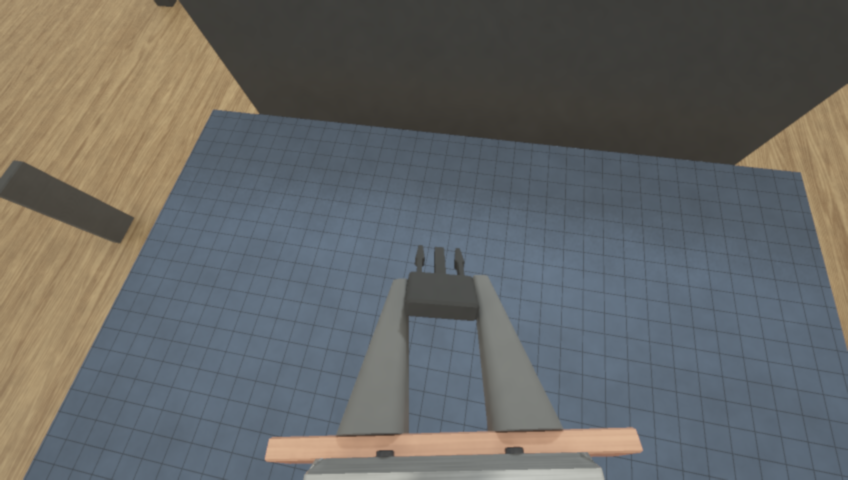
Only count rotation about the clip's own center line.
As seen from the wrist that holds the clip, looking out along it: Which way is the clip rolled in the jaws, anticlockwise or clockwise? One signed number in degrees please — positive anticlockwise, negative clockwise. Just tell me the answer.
-8.5

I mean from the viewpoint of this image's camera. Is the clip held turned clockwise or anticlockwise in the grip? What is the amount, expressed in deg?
8.5° clockwise

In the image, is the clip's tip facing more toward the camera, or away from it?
away
